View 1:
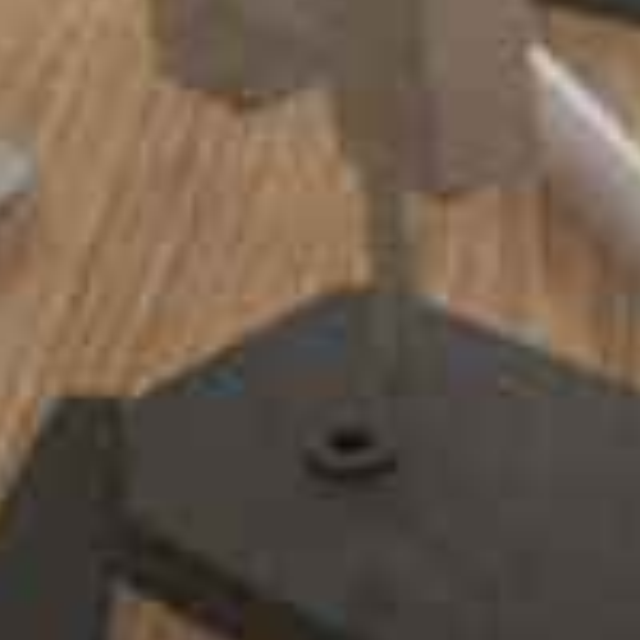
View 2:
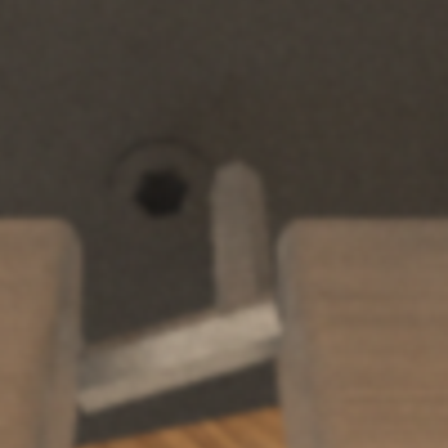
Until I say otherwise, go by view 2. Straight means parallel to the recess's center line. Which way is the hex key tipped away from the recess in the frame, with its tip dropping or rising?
rising

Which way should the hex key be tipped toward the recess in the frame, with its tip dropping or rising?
dropping

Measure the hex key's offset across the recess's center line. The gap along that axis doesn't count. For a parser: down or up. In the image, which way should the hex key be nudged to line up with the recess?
down

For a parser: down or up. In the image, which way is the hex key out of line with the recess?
up

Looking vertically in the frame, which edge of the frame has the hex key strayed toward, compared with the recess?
The top edge

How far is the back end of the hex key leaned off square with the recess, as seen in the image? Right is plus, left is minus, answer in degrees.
-4°

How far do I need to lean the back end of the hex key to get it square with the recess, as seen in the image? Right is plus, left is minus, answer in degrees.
4°

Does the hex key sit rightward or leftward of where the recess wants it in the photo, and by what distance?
Rightward, 5.5 mm

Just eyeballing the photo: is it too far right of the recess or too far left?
It's too far right.

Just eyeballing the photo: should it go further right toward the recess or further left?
It should go further left.
